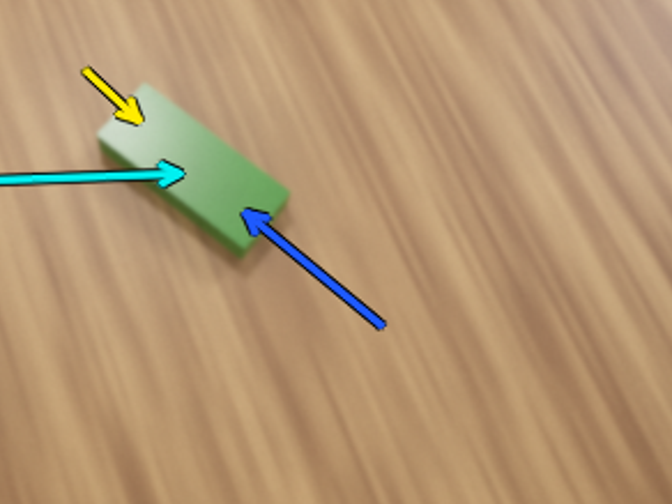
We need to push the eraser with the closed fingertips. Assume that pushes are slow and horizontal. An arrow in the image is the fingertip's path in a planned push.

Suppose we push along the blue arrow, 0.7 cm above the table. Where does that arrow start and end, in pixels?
From (381, 325) to (246, 213)

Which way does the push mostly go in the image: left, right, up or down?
left

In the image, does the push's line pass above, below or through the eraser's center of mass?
Through it

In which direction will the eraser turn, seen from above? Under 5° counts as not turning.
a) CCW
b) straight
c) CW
b
